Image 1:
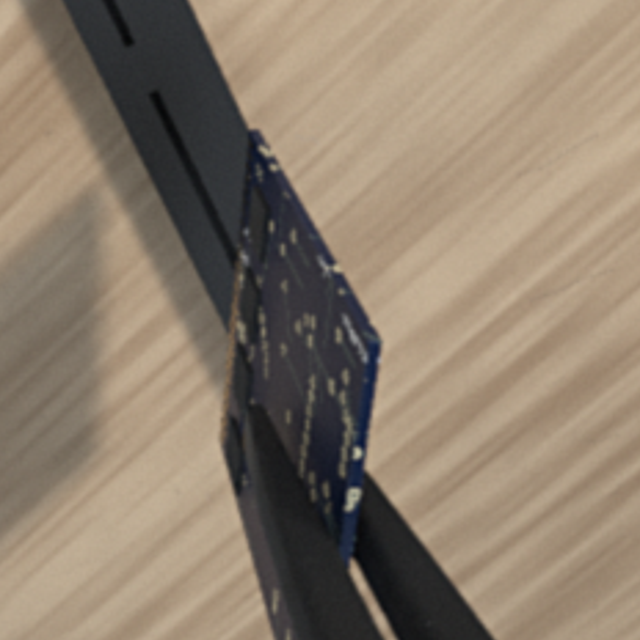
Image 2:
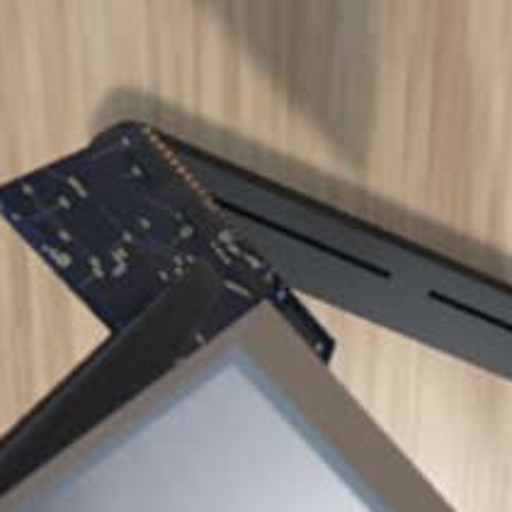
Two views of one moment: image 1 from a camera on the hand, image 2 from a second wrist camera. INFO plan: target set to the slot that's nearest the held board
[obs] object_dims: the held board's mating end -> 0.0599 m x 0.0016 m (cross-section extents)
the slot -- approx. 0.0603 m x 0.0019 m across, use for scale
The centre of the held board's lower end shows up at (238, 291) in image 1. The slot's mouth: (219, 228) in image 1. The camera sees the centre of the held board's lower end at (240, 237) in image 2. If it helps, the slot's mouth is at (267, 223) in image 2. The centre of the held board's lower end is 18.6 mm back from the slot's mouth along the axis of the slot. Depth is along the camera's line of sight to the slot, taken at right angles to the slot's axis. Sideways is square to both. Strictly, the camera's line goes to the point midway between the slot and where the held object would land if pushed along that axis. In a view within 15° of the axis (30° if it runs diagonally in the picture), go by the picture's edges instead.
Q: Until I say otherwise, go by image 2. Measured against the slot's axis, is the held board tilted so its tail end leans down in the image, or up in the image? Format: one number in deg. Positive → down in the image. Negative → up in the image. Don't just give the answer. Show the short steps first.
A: Leading end at (240, 237)
20 mm back along its center line: (215, 266)
If it were straight, that would be at (211, 274)
The difference has a component of 7.8 px up in the image
At about 5.05 px/mm, that's 7.8 / 5.05 = 1.5 mm
Its tail end leans asin(1.5 / 20) = 4° that way, so its leading end points down in the image
Answer: -4
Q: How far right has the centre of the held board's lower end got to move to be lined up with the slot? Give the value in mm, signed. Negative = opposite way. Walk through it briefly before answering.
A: Leading end at (240, 237), slot at (267, 223)
Gap along the axis ≈ 18.6 mm
Pushed straight in, it lands at (262, 209)
Its miss has a component of 3.9 px left
Scale that way ≈ 4.44 px/mm
Offset = 3.9 / 4.44 = 0.9 mm
Answer: 0.9
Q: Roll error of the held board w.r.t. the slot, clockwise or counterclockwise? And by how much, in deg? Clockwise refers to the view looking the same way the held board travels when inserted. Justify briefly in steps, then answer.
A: Across its leading end, its midline runs from (144, 127) to (331, 341)
Matched to the slot, that would run from (105, 179) to (370, 292)
So it's rolled about 27° clockwise
Answer: clockwise, 27°
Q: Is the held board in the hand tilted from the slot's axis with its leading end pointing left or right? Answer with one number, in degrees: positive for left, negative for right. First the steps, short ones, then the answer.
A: Leading end at (240, 237)
20 mm back along its center line: (215, 266)
If it were straight, that would be at (211, 274)
The difference has a component of 4.6 px right
At about 5.39 px/mm, that's 4.6 / 5.39 = 0.9 mm
Its tail end leans asin(0.9 / 20) = 3° that way, so its leading end points left
Answer: 3
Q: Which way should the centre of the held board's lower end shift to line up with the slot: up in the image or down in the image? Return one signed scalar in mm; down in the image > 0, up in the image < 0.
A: 3.5
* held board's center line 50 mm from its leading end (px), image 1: (314, 493)
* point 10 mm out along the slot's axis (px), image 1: (233, 252)
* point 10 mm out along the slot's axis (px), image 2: (256, 238)
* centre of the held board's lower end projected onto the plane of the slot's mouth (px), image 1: (210, 244)
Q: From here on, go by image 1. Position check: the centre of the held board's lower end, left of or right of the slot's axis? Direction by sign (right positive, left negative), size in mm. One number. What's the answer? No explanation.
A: -2.9
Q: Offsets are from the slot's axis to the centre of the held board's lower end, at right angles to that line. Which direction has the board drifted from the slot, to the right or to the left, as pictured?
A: It has drifted to the left.
